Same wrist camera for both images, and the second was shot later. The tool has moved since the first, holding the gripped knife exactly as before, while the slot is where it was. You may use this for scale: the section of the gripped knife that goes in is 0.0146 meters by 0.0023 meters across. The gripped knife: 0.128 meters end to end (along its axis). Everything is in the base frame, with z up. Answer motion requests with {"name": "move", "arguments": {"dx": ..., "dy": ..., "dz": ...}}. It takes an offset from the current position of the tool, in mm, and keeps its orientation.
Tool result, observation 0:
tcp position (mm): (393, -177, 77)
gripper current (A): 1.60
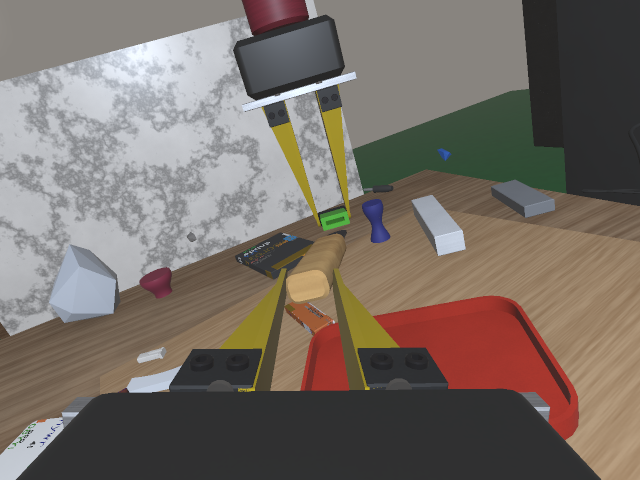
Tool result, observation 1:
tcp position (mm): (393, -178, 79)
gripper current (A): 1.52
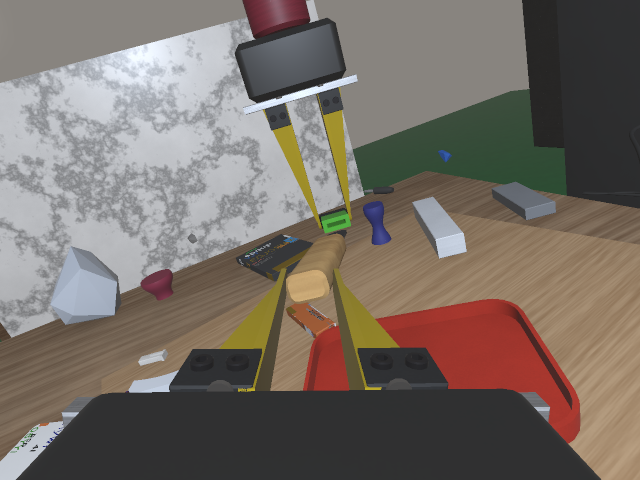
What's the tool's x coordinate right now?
393
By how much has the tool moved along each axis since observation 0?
(0, -1, 2)
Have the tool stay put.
{"name": "move", "arguments": {"dx": 0, "dy": 0, "dz": 0}}
